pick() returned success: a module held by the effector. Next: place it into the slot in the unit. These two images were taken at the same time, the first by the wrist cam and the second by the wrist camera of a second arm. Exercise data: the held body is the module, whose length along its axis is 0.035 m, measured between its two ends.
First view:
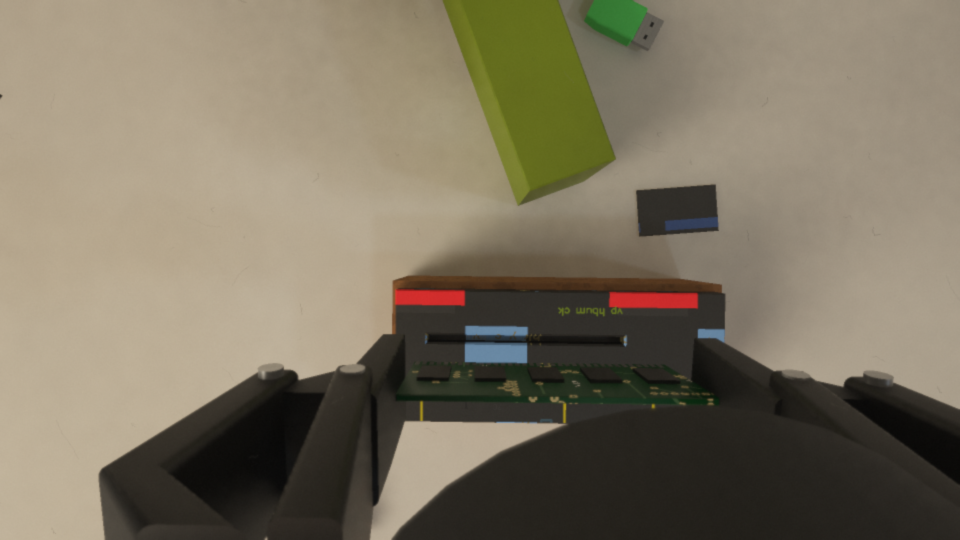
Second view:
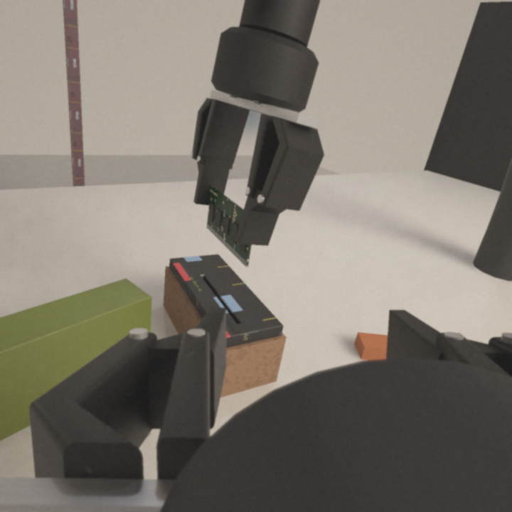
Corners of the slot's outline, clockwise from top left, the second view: x=201, y=275, x=204, y=275, x=240, y=322, x=237, y=323
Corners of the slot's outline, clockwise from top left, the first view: x=428, y=334, x=623, y=337, x=623, y=344, x=427, y=342
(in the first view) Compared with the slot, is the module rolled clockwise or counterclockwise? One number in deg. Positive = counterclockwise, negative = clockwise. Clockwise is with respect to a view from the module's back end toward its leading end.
0
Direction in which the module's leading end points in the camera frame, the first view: [0.00, -0.02, 1.00]
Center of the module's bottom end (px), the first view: x=539, y=365
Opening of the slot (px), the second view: x=219, y=297
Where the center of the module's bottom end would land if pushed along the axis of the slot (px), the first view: x=526, y=339
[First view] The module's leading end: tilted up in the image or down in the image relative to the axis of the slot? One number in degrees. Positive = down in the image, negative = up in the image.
0
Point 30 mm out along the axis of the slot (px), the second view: x=223, y=263
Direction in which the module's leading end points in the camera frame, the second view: [-0.14, 0.90, 0.41]
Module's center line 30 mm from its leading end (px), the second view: x=230, y=207
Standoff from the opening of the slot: 44.4 mm
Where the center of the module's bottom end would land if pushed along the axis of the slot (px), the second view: x=218, y=296
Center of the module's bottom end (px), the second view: x=225, y=245
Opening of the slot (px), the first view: x=525, y=339
